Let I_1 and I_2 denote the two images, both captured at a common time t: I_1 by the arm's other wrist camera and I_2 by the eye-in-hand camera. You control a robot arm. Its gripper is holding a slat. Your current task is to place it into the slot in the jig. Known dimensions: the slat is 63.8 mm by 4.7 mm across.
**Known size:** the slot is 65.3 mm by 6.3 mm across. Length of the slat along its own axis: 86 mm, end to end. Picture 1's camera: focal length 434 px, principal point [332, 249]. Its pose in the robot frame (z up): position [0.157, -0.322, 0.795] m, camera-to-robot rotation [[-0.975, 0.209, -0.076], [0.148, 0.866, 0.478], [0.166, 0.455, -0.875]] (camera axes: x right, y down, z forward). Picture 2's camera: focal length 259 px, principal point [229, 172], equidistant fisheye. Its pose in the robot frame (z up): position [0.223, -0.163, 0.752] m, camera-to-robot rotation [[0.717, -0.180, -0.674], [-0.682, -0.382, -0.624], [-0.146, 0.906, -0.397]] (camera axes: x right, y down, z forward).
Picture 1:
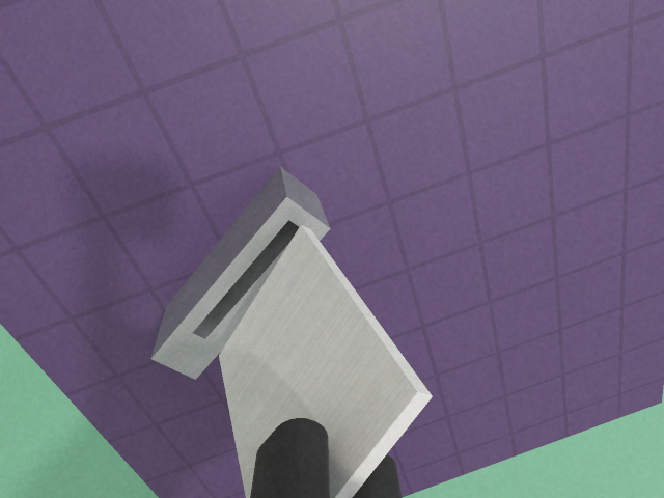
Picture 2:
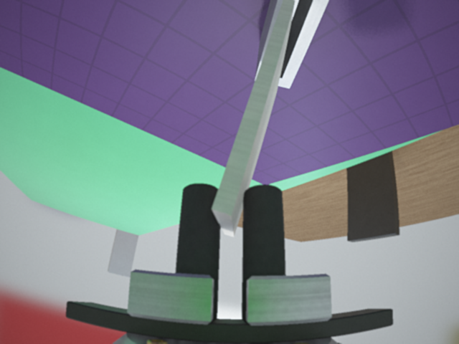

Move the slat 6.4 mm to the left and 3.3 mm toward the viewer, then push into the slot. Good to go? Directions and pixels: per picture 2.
Not yet. That move goes the wrong way. Tilt the slat's back end 10° to the right and 4° toward the viewer, pivoting on its leading end. Twist it 7° clockwise, as seen from its back end. Move the slat 6.4 mm to the right and 3.3 mm toward the viewer. Then slide it straight in.
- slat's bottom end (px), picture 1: [263, 294]
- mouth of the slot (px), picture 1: [244, 282]
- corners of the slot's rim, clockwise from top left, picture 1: [288, 219], [301, 228], [205, 339], [192, 332]
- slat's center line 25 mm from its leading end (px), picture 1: [278, 333]
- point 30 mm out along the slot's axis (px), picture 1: [244, 328]
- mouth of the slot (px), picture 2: [293, 35]
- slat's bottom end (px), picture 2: [280, 52]
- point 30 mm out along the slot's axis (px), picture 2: [293, 75]
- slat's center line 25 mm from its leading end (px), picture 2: [269, 89]
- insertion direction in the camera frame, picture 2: [0.15, -0.91, 0.40]
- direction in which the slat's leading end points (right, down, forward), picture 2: [0.30, -0.91, 0.30]
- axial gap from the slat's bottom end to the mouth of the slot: 10.2 mm
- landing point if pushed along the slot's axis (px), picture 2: [280, 40]
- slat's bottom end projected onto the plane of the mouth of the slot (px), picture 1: [262, 280]

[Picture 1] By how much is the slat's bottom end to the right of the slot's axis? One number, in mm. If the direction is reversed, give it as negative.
7.1

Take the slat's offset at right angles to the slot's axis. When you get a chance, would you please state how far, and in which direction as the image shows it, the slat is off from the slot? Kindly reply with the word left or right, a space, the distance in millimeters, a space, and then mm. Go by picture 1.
right 7.1 mm
